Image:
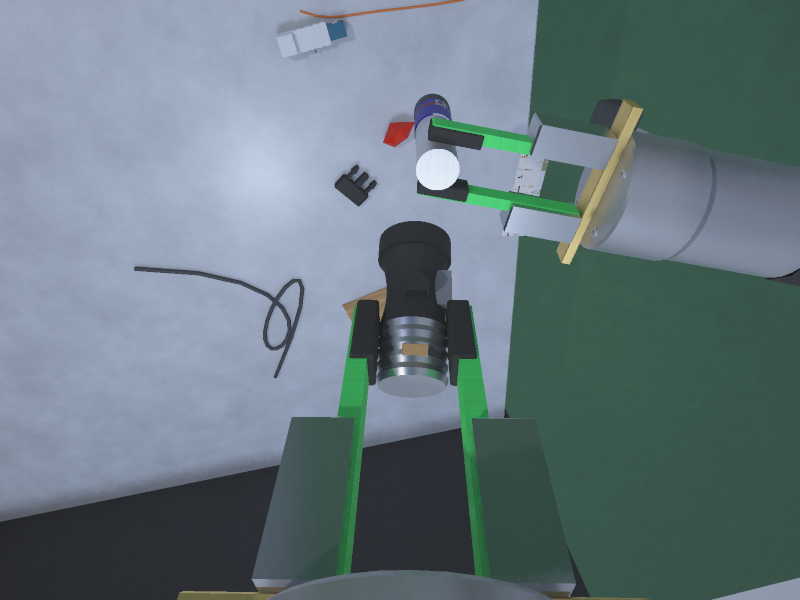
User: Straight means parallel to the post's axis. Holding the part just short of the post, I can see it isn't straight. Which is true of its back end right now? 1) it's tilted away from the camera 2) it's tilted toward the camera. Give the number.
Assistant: 1
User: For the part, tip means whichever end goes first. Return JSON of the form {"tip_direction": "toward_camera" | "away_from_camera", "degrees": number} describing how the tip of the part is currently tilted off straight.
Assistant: {"tip_direction": "toward_camera", "degrees": 22}
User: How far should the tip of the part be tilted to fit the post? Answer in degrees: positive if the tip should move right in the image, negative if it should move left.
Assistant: -3°
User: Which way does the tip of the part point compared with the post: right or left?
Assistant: Right
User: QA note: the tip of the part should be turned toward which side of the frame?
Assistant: Left
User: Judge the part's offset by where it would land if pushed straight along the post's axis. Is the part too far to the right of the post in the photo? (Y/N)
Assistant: N
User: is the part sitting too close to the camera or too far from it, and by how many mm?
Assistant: too close to the camera, 1.1 mm
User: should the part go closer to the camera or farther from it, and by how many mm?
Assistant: farther from the camera, 1.1 mm
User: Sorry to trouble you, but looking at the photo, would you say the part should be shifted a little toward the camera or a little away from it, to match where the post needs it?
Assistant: away
